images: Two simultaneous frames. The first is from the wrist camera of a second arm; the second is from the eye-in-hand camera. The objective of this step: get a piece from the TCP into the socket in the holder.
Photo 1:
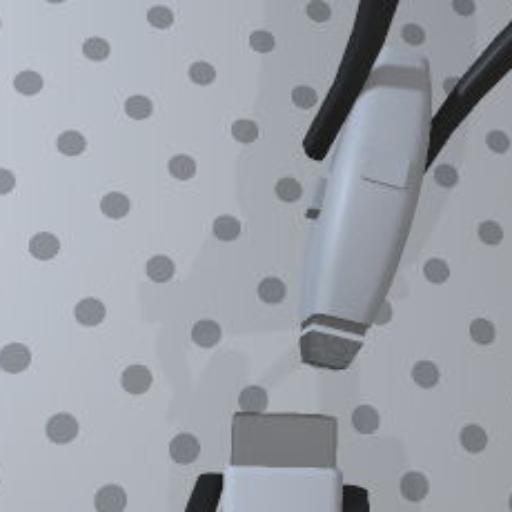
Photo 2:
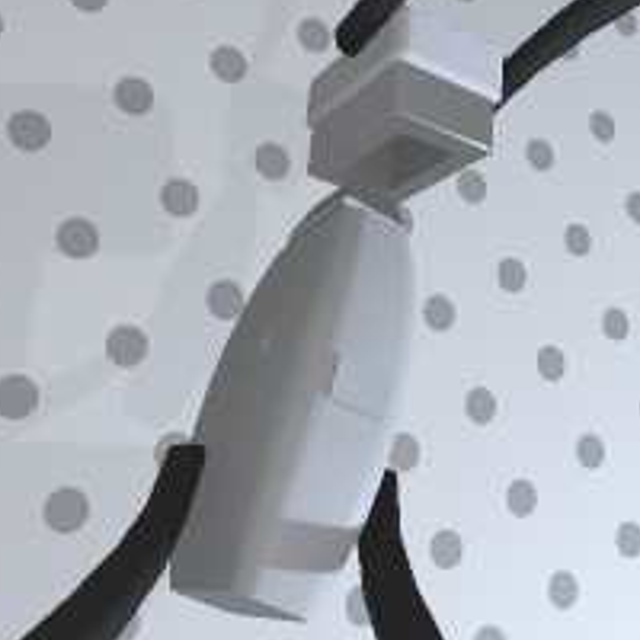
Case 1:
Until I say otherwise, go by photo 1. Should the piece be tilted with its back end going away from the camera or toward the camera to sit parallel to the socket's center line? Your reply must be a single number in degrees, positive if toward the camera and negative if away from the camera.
1
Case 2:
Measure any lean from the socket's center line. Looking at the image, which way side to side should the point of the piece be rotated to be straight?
Right
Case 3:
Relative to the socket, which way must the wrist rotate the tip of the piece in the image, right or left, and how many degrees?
Right, 12 degrees
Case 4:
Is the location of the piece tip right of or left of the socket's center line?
Right
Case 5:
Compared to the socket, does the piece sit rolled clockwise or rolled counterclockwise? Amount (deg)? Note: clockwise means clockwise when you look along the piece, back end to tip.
Counterclockwise, 3°
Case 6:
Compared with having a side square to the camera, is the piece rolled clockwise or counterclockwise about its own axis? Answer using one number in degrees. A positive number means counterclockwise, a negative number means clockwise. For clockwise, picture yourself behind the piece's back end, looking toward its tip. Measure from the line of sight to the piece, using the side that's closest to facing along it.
9
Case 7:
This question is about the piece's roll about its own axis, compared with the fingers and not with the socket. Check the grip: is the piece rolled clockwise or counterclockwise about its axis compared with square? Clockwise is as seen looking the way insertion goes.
Clockwise
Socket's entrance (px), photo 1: [281, 414]
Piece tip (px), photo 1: [323, 365]
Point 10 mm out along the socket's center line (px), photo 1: [282, 374]
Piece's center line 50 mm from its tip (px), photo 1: [366, 179]
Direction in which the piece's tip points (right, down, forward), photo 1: [-0.23, 0.97, -0.09]
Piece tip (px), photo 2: [352, 202]
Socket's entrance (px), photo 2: [394, 164]
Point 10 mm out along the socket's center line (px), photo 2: [391, 208]
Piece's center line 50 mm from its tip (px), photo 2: [282, 442]
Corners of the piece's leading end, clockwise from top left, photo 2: [314, 205], [354, 176], [393, 198], [351, 225]
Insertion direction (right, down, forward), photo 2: [0.12, -0.93, 0.35]
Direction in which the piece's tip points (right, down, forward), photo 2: [0.29, -0.86, 0.43]
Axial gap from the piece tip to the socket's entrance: 12.6 mm
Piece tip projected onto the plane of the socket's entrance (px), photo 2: [357, 145]
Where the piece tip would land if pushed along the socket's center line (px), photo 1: [322, 415]
